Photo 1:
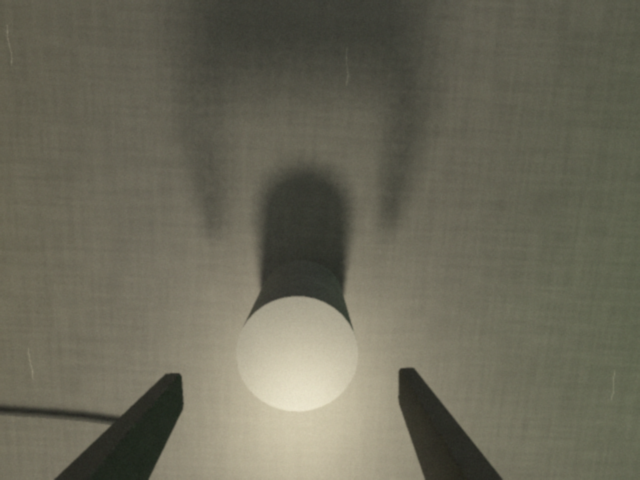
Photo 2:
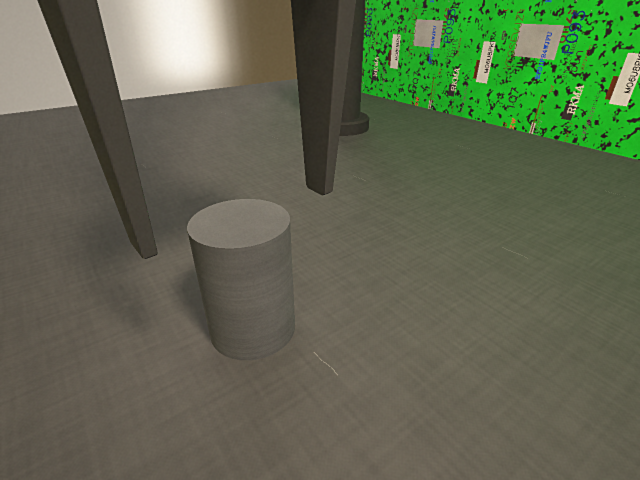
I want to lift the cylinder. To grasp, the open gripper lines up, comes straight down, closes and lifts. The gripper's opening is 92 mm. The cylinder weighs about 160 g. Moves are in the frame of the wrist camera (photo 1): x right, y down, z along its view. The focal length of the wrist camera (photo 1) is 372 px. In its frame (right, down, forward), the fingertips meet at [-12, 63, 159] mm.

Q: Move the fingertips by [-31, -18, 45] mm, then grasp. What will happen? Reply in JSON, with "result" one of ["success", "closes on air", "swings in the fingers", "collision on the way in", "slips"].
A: {"result": "collision on the way in"}

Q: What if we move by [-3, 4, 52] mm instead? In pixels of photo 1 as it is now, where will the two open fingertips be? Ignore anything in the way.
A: [211, 360] and [373, 356]

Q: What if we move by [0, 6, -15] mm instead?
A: [168, 420] and [406, 414]

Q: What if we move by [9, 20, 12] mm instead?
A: [211, 423] and [411, 418]

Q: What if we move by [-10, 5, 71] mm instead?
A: [208, 352] and [357, 349]

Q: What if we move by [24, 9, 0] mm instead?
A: [238, 412] and [453, 406]

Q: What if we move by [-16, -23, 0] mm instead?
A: [144, 335] and [360, 330]

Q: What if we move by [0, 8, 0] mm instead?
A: [182, 409] and [398, 403]

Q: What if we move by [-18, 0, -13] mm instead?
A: [124, 403] and [359, 397]
